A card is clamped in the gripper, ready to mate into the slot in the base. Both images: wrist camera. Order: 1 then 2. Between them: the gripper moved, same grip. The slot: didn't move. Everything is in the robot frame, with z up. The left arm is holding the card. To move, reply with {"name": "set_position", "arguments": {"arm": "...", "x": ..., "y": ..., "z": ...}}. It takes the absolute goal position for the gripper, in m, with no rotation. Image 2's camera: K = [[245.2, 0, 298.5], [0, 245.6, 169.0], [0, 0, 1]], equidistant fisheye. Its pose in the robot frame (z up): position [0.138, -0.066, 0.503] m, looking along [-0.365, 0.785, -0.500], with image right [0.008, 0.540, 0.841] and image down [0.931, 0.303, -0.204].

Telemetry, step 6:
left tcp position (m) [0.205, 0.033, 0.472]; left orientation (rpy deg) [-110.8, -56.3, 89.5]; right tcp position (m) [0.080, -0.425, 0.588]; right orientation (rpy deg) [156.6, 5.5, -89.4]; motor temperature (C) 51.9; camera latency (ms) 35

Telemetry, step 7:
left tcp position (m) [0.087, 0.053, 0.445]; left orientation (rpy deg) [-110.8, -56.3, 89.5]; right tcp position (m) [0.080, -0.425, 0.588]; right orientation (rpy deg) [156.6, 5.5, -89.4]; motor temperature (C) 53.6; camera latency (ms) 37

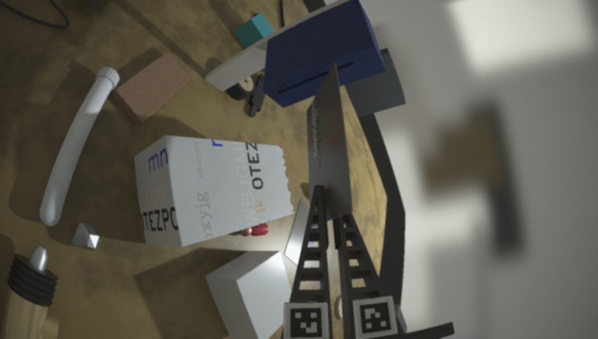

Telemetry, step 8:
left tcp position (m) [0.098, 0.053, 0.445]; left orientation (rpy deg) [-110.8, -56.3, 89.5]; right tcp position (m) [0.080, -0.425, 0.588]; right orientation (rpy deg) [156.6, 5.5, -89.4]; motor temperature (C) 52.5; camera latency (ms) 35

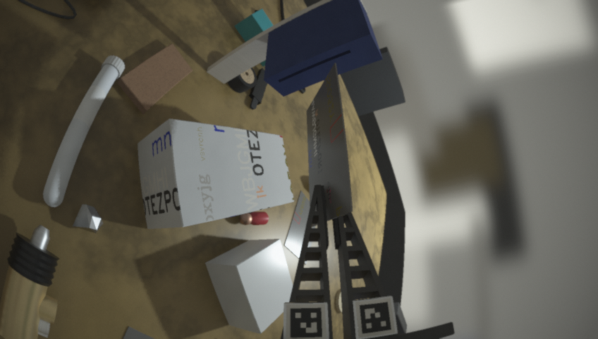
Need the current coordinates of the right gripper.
[0.080, -0.425, 0.588]

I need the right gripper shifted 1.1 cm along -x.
{"name": "set_position", "arguments": {"arm": "right", "x": 0.069, "y": -0.425, "z": 0.588}}
